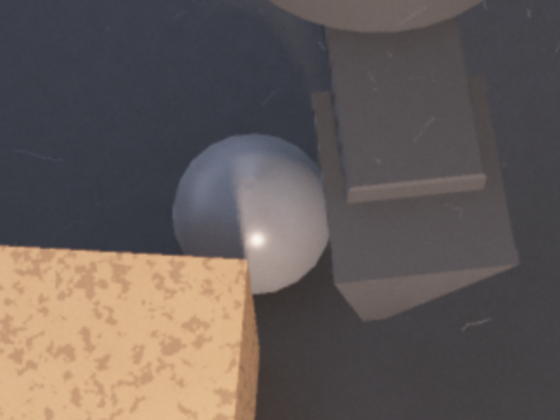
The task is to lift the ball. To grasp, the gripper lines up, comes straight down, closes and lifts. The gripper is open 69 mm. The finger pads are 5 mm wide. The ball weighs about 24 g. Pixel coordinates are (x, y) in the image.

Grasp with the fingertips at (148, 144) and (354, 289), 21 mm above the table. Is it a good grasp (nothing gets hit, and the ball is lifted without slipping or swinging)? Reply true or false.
true
